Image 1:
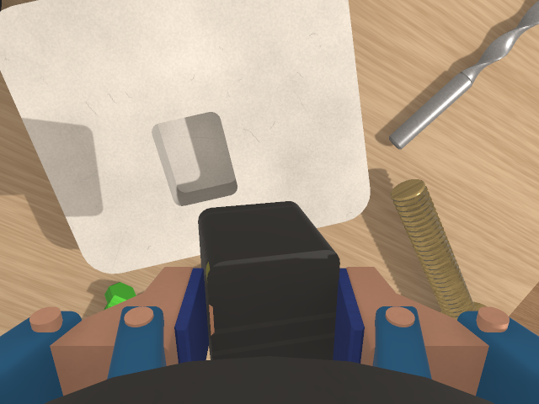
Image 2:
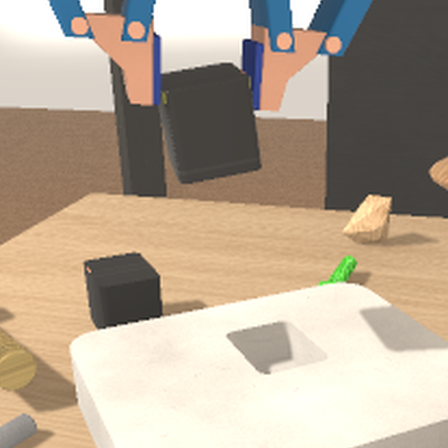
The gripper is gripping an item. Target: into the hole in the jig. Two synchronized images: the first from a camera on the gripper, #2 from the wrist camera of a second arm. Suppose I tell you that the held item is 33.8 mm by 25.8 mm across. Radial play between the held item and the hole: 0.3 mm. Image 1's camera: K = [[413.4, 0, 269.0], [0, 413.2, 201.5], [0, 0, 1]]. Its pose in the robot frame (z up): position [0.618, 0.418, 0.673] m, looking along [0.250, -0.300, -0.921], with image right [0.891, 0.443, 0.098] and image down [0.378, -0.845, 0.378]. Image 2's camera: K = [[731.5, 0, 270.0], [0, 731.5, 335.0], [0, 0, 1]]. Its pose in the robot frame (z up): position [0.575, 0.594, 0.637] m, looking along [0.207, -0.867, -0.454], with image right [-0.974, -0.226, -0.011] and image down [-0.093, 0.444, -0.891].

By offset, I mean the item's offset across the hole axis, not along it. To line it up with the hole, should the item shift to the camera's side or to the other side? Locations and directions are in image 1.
the camera's side

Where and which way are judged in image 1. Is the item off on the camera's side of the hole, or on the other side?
the other side

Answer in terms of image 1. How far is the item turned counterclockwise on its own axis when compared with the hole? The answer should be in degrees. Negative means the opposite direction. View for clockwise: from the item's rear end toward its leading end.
-12

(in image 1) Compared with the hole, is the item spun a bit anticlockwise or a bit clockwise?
clockwise

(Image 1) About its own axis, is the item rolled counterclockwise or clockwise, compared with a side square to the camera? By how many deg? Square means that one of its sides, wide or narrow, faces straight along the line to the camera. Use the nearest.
17° clockwise

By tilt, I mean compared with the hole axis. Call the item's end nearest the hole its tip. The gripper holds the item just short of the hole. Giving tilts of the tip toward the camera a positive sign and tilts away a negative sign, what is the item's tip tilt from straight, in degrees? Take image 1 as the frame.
-2°
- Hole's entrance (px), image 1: [196, 160]
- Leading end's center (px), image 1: [251, 264]
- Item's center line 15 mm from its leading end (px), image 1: [263, 297]
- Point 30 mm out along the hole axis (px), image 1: [190, 187]
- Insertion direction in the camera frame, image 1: [-0.10, -0.38, 0.92]
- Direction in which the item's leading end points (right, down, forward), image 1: [-0.22, -0.35, 0.91]
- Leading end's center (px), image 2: [213, 163]
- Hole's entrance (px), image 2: [275, 345]
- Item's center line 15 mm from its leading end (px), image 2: [205, 115]
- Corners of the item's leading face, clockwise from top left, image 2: [167, 157], [241, 143], [264, 169], [180, 185]
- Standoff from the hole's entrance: 64 mm
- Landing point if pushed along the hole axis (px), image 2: [221, 339]
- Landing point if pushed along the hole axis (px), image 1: [242, 182]

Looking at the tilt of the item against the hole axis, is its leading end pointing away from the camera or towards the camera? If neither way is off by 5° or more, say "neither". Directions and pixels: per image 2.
neither

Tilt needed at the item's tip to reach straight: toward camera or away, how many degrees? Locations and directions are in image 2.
Toward, 3°
